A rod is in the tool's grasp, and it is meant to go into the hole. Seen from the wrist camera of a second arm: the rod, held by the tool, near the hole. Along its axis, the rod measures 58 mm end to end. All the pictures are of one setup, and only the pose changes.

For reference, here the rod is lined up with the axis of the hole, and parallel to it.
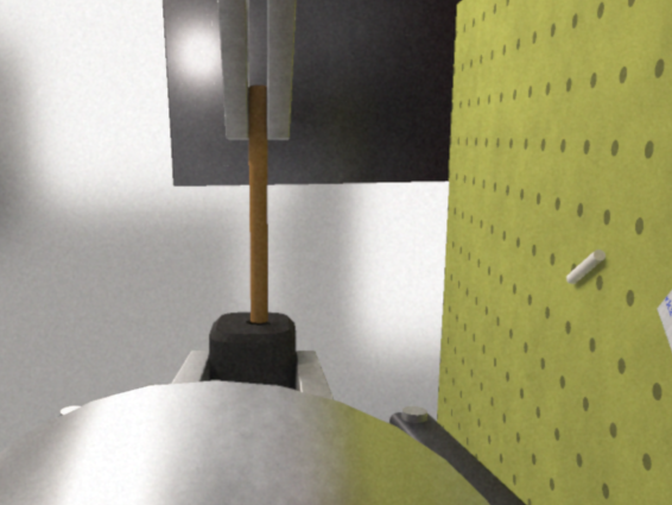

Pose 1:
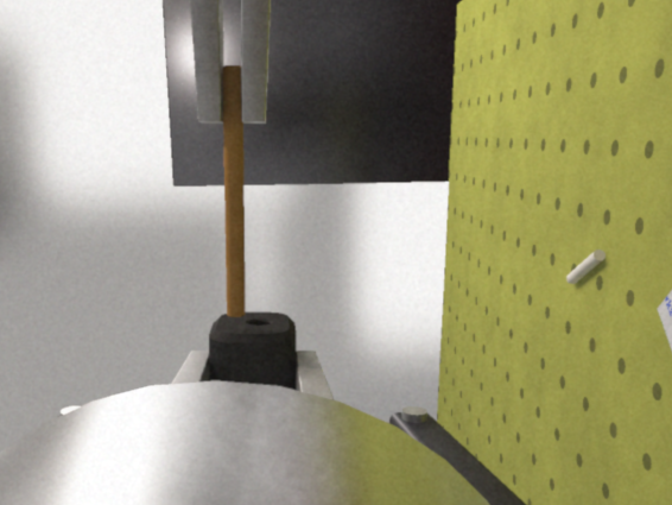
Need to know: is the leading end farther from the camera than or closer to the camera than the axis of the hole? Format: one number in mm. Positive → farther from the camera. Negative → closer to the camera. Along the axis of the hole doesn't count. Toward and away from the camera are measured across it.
-7.7
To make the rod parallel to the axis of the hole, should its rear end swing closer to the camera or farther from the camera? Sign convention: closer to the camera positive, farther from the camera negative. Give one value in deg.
0
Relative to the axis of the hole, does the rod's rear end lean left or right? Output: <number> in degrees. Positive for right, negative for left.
0
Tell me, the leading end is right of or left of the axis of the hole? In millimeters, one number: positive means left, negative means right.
5.9
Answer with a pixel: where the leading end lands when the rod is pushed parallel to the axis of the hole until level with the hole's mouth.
[236, 329]
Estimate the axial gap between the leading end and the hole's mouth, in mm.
3.6 mm

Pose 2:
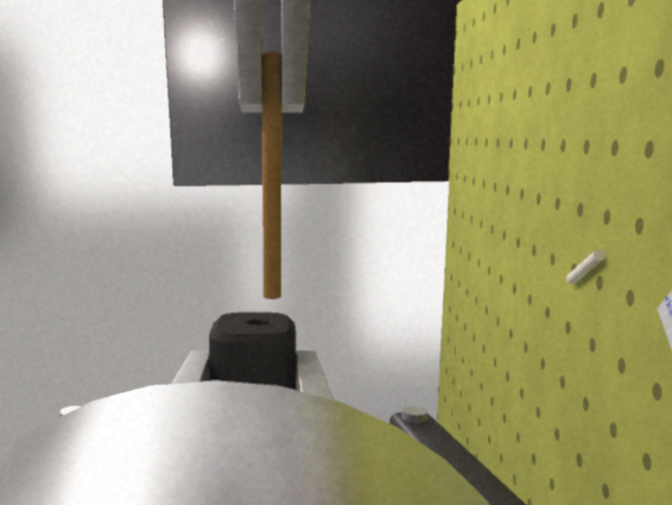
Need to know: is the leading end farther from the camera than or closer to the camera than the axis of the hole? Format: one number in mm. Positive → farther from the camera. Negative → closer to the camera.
-3.1
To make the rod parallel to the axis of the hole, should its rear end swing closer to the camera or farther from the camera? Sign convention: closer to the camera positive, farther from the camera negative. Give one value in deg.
0
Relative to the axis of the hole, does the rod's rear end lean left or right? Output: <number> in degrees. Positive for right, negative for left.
0
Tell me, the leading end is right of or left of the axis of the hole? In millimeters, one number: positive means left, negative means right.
-3.3
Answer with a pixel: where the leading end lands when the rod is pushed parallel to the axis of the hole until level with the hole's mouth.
[272, 324]
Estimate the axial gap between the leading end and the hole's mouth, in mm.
7.1 mm

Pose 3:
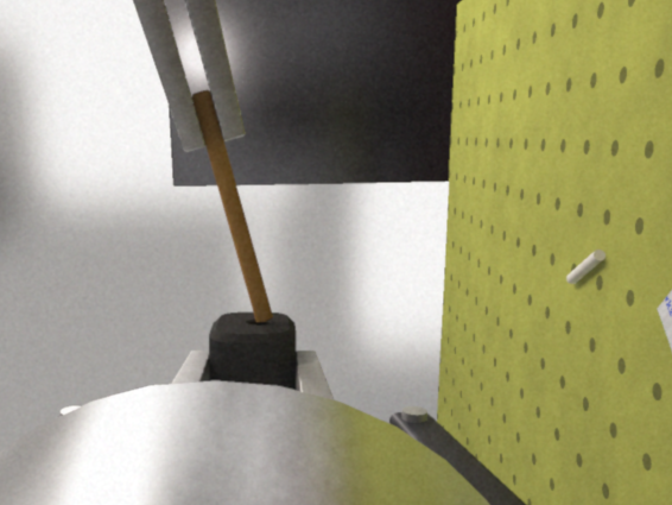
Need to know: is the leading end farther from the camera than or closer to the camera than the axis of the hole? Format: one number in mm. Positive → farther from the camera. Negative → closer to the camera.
-0.4
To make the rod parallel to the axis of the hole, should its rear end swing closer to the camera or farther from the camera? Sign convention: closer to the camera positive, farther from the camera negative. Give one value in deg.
0
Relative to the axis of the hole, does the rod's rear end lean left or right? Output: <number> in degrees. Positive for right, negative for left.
-15
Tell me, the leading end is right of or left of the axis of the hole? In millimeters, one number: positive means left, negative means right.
-1.4
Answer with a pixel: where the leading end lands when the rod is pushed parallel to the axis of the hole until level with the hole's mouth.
[264, 322]
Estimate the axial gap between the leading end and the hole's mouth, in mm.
0.7 mm
